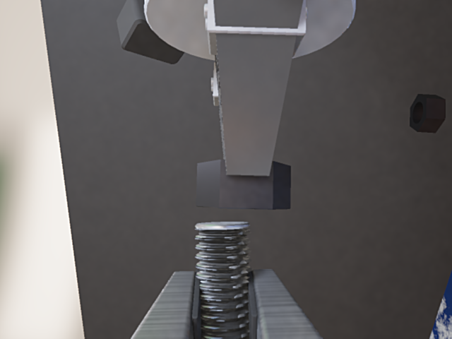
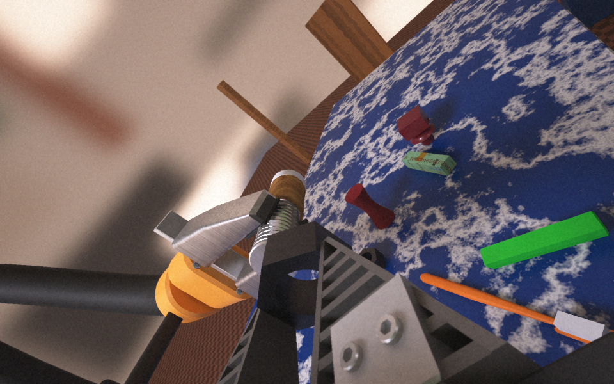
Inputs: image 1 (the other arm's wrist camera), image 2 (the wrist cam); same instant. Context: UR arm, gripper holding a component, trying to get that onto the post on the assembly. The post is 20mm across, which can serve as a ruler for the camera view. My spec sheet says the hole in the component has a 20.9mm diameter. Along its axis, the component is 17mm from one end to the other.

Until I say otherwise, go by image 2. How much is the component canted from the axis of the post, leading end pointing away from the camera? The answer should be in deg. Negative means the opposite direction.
-2

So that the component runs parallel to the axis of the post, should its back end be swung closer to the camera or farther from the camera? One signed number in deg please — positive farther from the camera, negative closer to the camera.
-2

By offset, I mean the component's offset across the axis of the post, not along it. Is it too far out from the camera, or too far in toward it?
Too far in toward the camera, 7 mm.

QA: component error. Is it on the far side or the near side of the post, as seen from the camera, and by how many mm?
Near side, 7 mm

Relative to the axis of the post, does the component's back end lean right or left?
right

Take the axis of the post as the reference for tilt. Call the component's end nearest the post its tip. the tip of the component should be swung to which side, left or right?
right
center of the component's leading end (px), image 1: (243, 207)
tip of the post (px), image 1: (222, 223)
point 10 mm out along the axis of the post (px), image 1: (221, 194)
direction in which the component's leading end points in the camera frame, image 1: [-0.03, 1.00, -0.08]
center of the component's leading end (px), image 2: (306, 260)
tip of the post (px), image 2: (271, 261)
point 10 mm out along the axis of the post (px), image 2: (267, 277)
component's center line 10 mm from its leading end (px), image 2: (306, 278)
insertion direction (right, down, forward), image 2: [0.03, -0.41, 0.91]
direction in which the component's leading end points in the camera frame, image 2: [0.00, -0.45, 0.89]
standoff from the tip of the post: 5 mm
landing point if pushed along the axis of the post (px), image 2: (306, 252)
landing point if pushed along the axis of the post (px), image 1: (243, 220)

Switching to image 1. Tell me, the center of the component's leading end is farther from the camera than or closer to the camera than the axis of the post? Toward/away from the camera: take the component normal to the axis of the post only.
farther

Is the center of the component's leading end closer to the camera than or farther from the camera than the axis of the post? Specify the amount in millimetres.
13 mm farther
